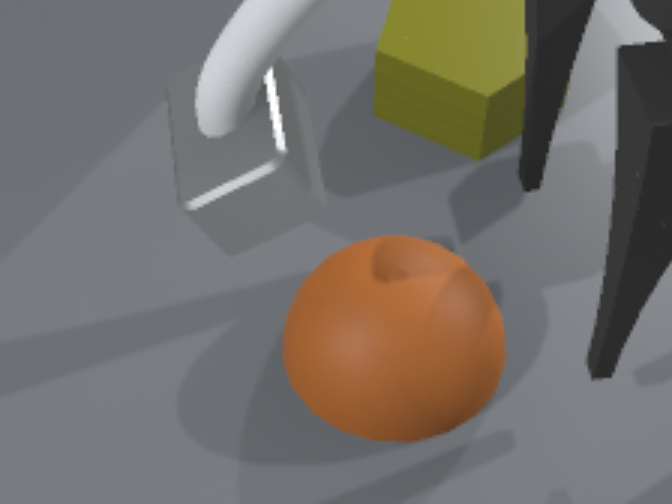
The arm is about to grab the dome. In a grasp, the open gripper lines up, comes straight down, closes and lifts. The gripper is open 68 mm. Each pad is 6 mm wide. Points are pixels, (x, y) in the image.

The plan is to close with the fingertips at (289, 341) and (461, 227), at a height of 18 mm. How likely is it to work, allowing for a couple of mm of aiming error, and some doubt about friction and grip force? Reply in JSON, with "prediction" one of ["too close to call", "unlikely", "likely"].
{"prediction": "too close to call"}
